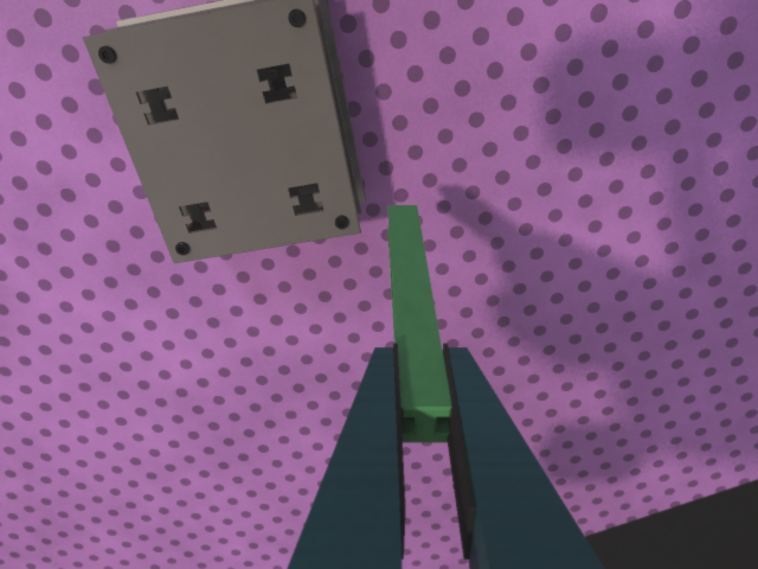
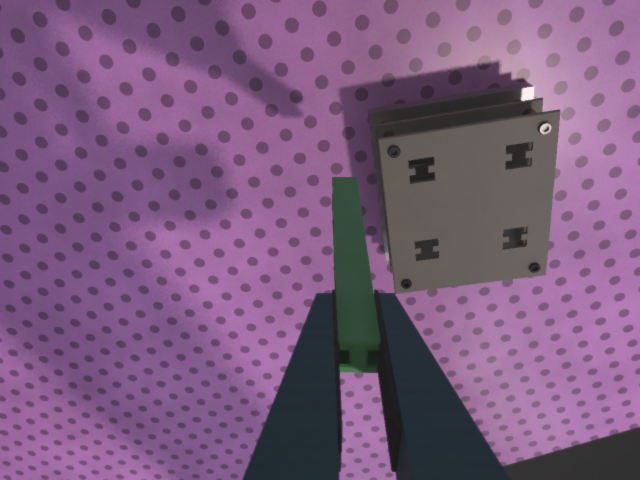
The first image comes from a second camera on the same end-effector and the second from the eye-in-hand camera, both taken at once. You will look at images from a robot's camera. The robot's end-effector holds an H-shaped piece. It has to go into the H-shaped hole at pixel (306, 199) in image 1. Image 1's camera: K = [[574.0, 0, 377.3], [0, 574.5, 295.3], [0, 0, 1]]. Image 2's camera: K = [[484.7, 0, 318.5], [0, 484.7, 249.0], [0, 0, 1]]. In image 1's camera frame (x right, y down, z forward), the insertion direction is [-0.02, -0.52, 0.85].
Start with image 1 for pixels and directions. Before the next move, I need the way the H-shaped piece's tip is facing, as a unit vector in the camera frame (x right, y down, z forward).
[-0.01, -0.53, 0.85]
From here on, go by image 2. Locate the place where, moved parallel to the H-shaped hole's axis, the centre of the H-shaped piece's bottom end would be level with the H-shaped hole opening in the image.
[343, 170]
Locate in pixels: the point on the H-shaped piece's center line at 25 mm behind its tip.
[346, 219]
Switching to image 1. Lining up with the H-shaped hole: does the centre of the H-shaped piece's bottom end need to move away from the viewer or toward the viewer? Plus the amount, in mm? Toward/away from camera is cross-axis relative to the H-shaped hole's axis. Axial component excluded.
Away, 3 mm
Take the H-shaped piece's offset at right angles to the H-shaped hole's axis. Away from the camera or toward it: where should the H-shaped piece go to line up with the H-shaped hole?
Away from it
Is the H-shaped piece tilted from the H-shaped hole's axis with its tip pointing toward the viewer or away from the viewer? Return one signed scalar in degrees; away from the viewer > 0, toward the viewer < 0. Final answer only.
-1
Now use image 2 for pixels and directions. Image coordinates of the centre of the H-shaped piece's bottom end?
[344, 187]
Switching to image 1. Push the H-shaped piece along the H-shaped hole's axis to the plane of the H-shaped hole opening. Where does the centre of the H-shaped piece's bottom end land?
[399, 198]
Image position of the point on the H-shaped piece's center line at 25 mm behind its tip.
[406, 257]
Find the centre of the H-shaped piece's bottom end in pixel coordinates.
[402, 217]
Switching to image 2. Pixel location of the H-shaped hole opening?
[421, 170]
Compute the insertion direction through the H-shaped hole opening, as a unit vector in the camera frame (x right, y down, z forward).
[0.02, -0.53, 0.85]
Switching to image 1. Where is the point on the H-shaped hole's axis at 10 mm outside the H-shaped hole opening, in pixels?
[303, 211]
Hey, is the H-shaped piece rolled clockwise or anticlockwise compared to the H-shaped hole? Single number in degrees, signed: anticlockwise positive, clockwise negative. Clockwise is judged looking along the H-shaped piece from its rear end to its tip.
-10
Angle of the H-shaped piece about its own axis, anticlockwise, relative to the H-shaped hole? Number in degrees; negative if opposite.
-10
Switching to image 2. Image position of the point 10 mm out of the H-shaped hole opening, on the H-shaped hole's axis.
[426, 181]
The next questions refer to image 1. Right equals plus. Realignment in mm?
-30 mm
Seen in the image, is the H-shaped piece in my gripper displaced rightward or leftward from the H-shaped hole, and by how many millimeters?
Rightward, 30 mm
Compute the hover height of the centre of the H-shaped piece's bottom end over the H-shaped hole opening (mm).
16 mm
